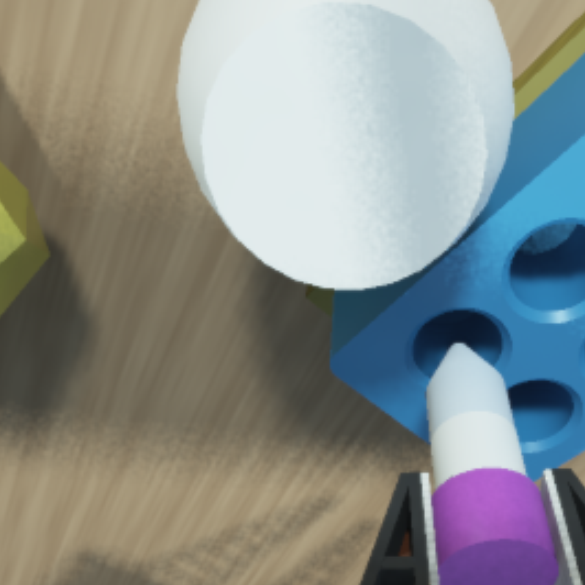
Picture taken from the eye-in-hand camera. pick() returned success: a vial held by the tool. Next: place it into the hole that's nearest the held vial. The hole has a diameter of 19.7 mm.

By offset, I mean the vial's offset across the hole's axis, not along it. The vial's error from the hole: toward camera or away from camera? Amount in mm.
Toward camera, 0.9 mm.

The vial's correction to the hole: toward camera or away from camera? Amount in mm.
Away from camera, 0.9 mm.
